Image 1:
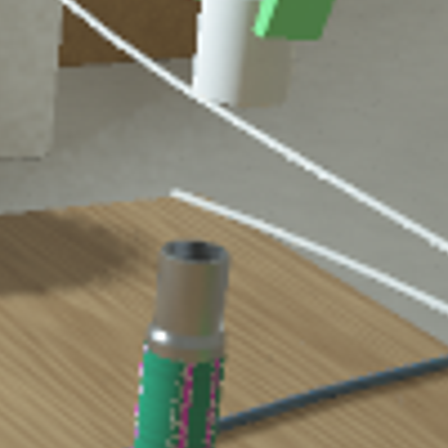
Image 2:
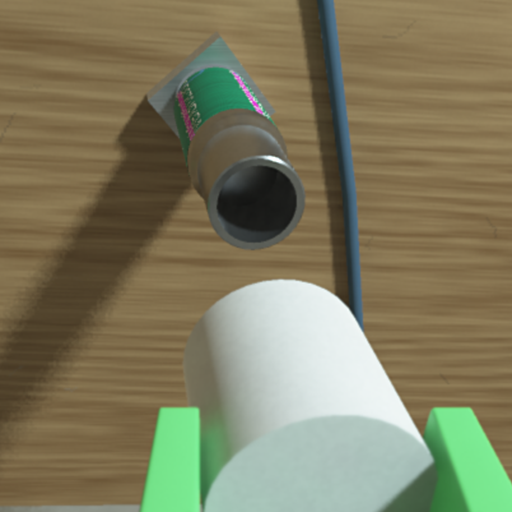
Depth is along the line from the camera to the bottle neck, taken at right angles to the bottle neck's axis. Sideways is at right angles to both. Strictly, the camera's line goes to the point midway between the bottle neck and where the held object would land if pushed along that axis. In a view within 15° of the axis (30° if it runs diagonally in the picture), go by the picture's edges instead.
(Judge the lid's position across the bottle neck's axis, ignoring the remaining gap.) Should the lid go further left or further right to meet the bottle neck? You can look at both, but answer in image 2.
right
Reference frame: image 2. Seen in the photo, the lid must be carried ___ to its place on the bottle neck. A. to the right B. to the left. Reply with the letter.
A
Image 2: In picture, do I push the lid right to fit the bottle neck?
Yes
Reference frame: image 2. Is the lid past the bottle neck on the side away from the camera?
Yes
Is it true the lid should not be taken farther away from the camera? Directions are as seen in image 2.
Yes
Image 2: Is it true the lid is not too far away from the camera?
No
